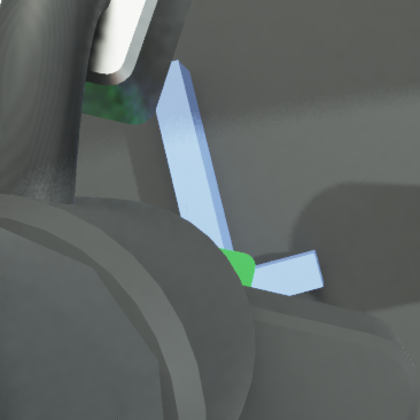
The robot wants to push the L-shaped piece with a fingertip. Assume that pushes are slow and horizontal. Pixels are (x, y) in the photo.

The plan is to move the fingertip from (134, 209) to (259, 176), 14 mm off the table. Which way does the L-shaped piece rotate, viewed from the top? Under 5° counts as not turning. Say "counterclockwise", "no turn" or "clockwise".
clockwise
